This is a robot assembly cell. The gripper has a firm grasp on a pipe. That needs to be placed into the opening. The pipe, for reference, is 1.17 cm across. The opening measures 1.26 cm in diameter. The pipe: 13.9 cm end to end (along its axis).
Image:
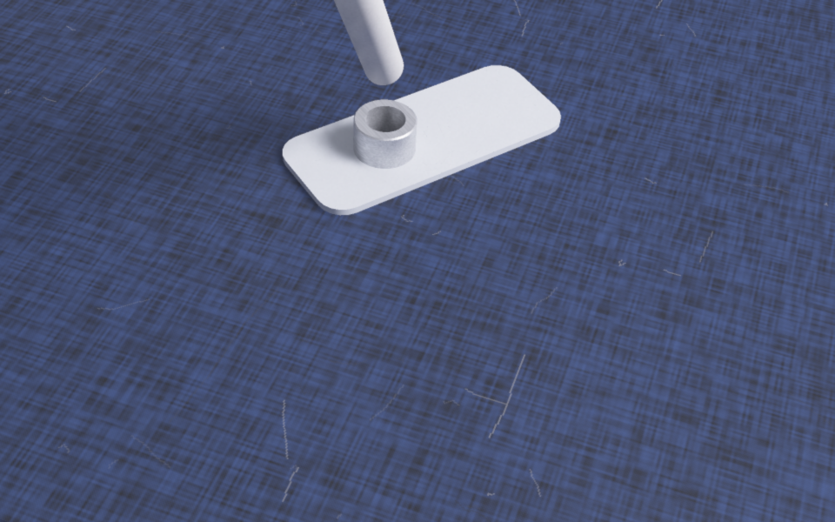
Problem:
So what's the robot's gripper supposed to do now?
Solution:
Tilt the pipe's top 8° right and 33° away from the camera, pivoting on its tip. Move the pipe 1 mm right and 1 mm toward the camera. Then guide it straight in.
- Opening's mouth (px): [385, 118]
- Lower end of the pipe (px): [383, 66]
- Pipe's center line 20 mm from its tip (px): [374, 41]
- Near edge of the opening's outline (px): [385, 132]
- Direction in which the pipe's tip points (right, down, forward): [0.11, 0.19, 0.98]
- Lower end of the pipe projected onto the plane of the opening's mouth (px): [382, 116]
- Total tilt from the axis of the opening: 34°
